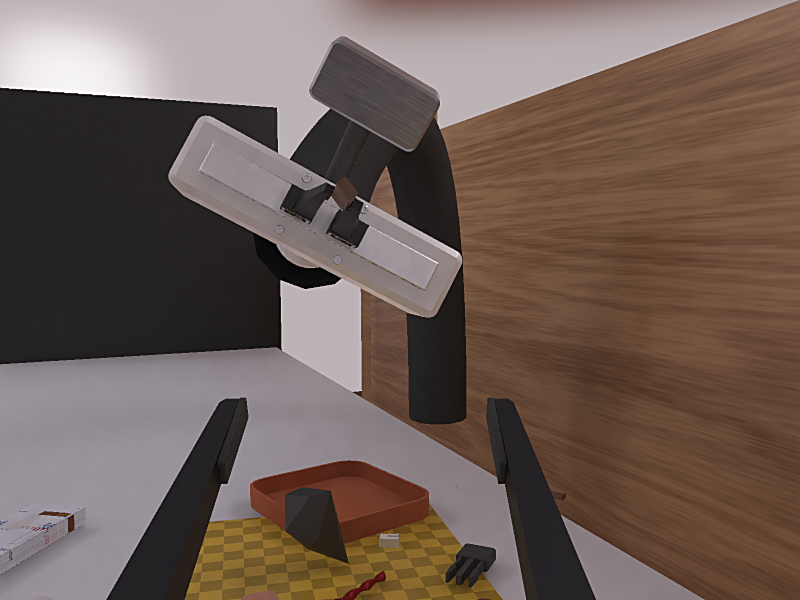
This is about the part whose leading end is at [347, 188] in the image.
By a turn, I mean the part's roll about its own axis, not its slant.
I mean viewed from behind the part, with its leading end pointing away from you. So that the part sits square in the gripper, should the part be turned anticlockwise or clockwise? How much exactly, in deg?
Clockwise, 26°
